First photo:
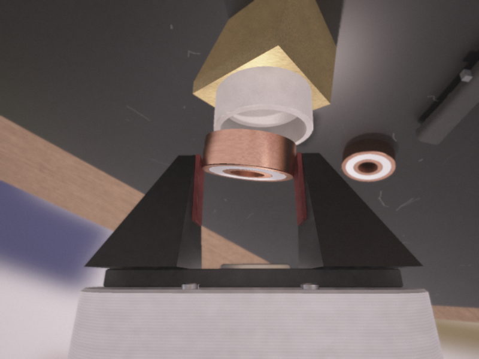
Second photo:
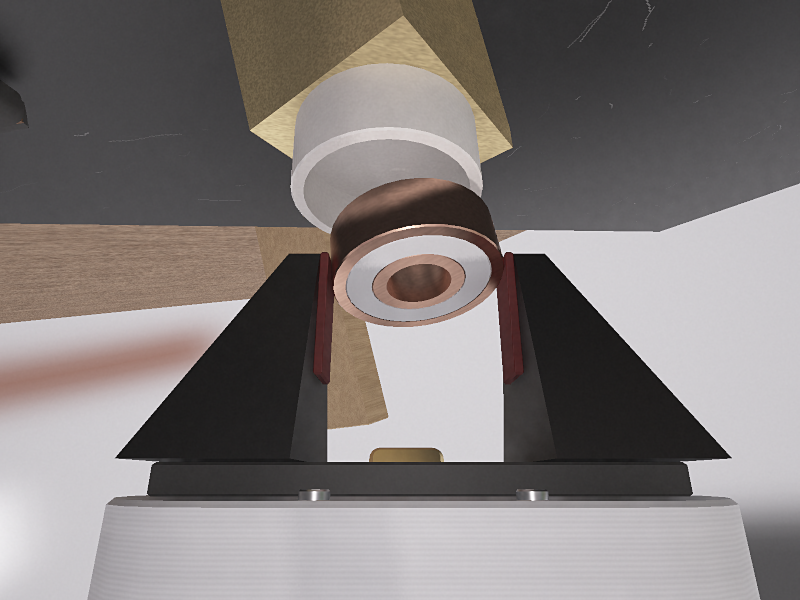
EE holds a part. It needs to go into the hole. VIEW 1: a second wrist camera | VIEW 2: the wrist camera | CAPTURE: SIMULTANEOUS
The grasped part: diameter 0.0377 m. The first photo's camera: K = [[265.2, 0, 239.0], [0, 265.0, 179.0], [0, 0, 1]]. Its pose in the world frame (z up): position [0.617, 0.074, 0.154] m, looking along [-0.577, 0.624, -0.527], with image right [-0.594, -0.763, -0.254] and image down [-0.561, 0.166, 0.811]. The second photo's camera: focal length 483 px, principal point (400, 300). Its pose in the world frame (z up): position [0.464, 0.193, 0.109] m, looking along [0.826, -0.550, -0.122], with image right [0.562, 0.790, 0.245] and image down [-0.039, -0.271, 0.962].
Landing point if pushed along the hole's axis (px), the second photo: (410, 210)

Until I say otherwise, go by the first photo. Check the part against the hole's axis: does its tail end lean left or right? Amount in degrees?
Left, 4.9°

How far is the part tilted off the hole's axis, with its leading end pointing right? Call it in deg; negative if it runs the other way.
4.9
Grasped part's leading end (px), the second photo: (411, 239)
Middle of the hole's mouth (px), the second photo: (387, 197)
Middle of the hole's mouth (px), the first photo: (262, 132)

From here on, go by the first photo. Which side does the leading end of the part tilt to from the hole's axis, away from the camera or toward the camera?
Toward

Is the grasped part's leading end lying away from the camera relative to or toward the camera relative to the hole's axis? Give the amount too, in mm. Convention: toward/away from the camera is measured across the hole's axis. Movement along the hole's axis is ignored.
Toward, 5.4 mm
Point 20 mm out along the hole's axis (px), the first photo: (262, 175)
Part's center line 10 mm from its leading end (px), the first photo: (247, 167)

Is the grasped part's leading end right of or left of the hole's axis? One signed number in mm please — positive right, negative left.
-5.2
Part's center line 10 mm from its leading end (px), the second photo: (417, 273)
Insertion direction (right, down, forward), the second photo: [-0.03, -0.91, 0.40]
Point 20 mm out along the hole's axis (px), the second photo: (389, 275)
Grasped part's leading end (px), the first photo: (250, 143)
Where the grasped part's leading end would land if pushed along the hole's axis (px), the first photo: (250, 126)
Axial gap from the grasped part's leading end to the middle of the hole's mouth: 8.0 mm

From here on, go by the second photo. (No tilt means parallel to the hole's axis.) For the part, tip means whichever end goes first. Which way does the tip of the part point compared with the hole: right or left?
Left

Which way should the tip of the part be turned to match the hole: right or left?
Right

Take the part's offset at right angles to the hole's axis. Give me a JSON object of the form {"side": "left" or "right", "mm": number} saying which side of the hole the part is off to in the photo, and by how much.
{"side": "right", "mm": 5.2}
